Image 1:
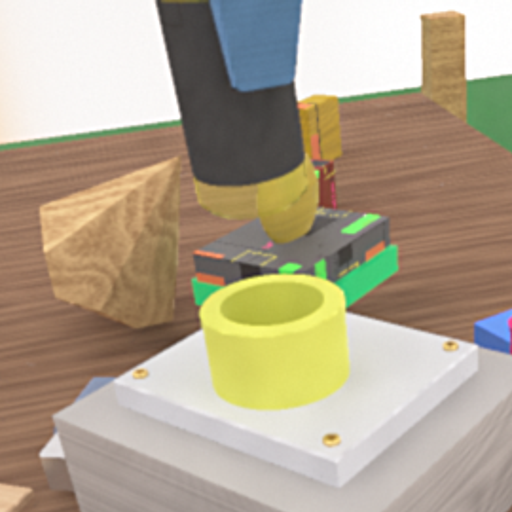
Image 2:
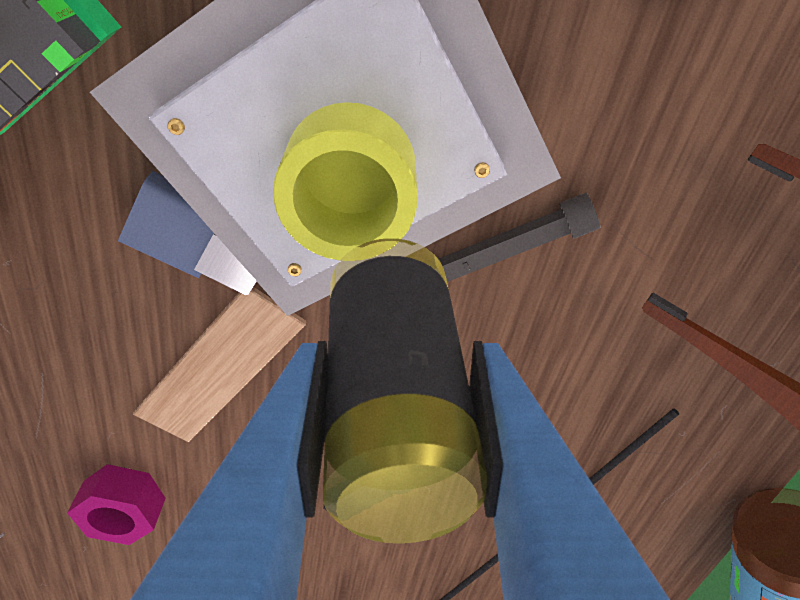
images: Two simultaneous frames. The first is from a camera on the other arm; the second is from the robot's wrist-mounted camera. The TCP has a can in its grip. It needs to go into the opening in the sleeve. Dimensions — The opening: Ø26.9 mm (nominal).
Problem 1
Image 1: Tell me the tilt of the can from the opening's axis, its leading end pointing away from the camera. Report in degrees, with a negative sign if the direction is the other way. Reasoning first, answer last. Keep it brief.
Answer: If it were straight, the can would be seen about 72° from end-on
It's seen about 68° from end-on
Its tail end leans 72 - 68 = 4° closer to the camera, so its leading end points farther from the camera
Answer: 4

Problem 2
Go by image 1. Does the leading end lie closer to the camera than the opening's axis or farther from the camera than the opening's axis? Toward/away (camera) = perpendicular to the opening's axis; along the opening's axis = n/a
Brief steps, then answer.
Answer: Image 1: leading end at (255, 199), opening at (272, 302)
Image 2: leading end at (388, 281), opening at (345, 200)
Let g be the gap along the axis, d the offset away from image 1's camera, and s the offset to the right in image 1
s ≈ -0.8 mm
In image 1 it looks 23.2 mm out along the axis: 0.91 g + 0.4 d = 23.2
In image 2 it looks 12.0 mm across the axis (right is positive): -1.0 d + 0.08 s = 12.0
Solving: g = 30.8 mm, d = -12.1 mm
Answer: closer

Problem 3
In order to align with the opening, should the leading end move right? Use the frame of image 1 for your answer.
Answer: yes
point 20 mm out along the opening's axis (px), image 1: (262, 226)
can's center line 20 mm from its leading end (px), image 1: (239, 108)
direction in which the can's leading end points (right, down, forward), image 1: [0.12, 0.77, 0.62]
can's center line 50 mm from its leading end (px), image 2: (404, 479)
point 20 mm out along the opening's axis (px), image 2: (338, 239)
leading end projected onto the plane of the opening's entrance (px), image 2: (390, 215)
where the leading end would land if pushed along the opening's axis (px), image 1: (271, 323)

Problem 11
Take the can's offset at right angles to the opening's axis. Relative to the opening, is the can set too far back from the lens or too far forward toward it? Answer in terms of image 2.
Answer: Too far back from the lens, 2.8 mm.
